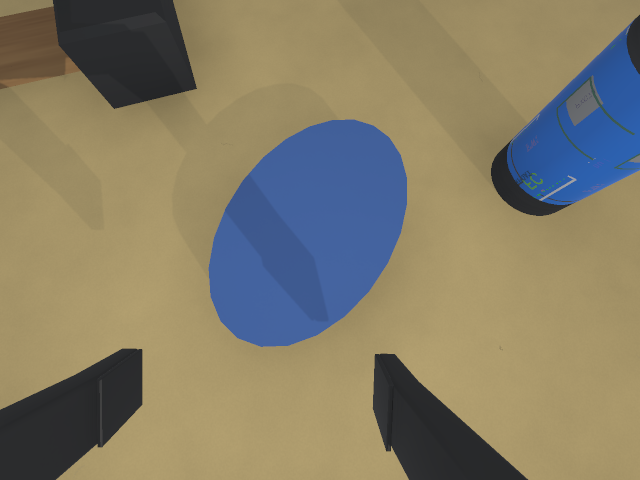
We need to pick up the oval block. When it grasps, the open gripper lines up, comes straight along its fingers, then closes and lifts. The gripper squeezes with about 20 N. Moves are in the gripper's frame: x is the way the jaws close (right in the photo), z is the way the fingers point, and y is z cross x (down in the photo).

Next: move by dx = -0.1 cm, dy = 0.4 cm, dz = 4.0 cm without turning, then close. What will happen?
It slips out as the fingers close.
